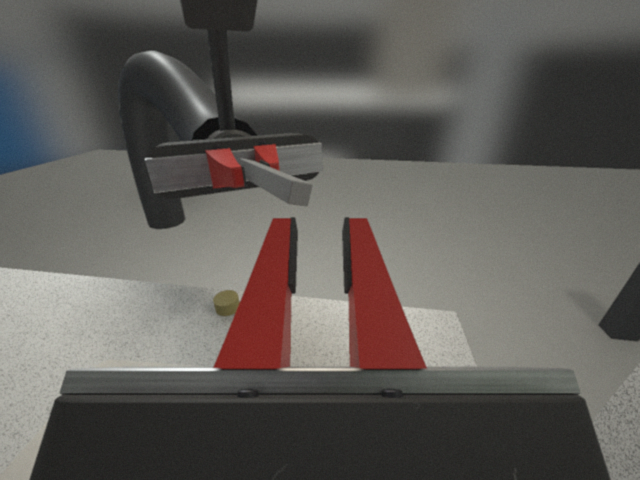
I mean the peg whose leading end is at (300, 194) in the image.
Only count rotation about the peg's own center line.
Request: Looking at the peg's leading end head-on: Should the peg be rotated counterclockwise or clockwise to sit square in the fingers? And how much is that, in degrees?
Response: Counterclockwise, 18°
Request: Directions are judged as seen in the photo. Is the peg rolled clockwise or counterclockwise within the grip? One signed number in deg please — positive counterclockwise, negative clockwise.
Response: -18
